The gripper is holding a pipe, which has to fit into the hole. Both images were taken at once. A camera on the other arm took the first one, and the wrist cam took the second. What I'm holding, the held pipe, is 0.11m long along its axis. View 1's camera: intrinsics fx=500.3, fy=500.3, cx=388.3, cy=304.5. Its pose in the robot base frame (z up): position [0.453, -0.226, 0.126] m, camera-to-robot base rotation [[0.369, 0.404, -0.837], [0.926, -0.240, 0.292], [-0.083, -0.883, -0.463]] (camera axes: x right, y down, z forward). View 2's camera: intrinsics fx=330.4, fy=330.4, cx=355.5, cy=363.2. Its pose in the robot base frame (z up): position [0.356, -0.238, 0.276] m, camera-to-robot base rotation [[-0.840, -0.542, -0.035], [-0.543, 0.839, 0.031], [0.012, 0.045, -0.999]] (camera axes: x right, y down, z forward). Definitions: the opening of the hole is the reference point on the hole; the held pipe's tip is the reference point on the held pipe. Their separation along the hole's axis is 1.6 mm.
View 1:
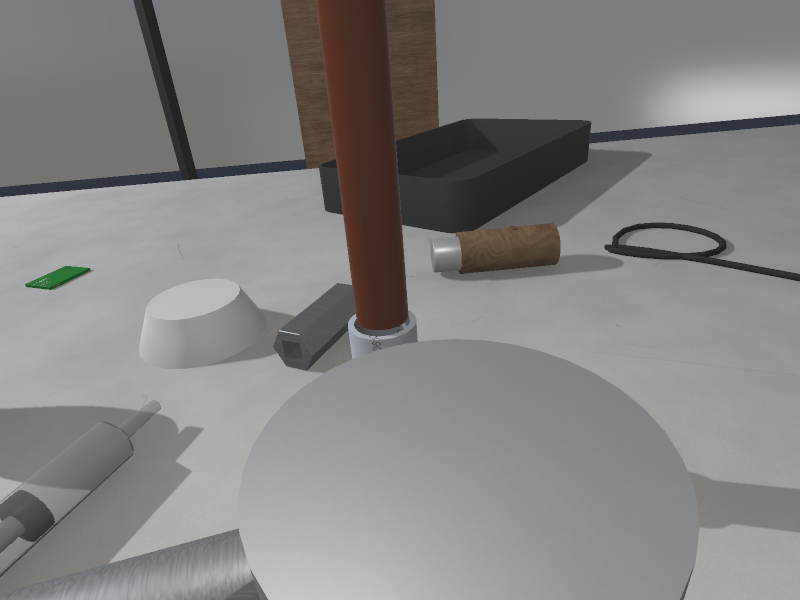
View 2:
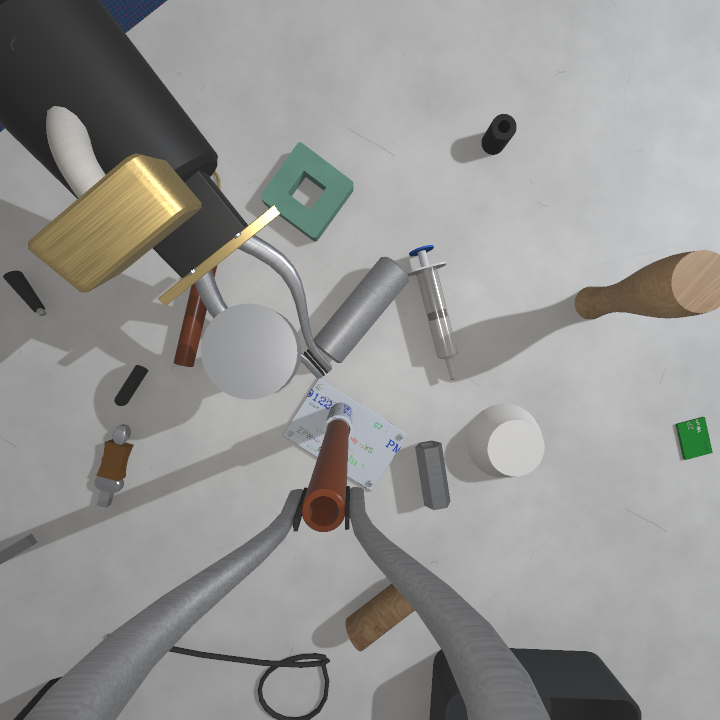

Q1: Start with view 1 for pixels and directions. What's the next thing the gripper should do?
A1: It's lined up and straight, so guide it straight in.
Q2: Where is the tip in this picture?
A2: (382, 316)
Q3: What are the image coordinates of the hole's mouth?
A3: (381, 321)
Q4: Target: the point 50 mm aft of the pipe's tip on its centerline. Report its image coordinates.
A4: (364, 134)
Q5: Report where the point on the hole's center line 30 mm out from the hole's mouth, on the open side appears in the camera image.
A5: (371, 221)
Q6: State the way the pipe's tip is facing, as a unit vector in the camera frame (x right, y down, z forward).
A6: [0.08, 0.88, 0.46]
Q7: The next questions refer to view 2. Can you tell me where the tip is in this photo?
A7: (337, 430)
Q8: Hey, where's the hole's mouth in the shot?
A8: (338, 429)
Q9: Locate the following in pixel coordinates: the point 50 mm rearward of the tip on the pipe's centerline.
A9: (333, 454)
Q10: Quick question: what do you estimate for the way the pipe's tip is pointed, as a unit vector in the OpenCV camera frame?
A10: [-0.01, -0.05, 1.00]
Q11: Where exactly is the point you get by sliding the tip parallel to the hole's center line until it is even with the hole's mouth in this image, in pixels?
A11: (338, 429)
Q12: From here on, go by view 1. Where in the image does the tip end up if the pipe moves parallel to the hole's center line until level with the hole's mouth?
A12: (382, 321)
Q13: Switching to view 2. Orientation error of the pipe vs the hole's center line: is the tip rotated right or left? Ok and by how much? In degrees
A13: 0°
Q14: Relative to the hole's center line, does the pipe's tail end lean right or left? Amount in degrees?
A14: 0°
